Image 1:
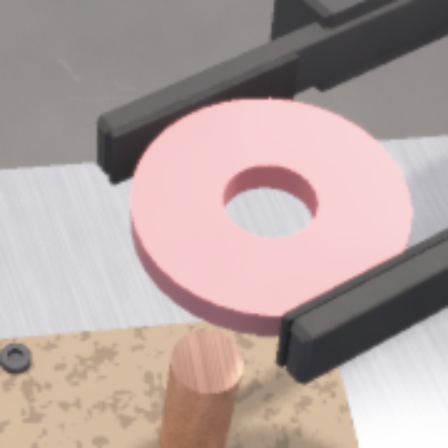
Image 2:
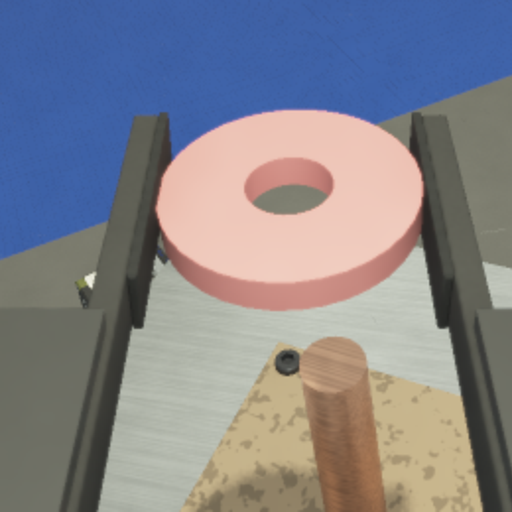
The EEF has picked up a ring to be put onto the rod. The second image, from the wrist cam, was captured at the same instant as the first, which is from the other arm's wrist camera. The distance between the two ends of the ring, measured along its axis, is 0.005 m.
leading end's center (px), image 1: [267, 224]
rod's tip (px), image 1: [207, 361]
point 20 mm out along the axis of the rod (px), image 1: [219, 297]
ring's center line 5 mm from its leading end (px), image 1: [270, 202]
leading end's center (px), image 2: [291, 212]
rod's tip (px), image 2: [332, 363]
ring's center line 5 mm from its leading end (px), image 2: [289, 186]
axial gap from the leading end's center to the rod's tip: 39 mm
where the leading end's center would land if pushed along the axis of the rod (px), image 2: [320, 387]
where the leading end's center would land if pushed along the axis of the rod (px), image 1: [237, 359]
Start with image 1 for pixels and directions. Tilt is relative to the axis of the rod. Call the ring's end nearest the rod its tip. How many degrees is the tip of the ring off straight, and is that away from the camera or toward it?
2°, toward the camera
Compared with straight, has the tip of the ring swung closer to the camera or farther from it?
closer
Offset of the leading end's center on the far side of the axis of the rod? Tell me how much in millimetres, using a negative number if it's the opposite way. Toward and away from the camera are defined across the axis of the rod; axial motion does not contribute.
2
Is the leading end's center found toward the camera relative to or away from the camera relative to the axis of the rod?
away
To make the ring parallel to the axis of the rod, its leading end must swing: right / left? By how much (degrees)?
3° left
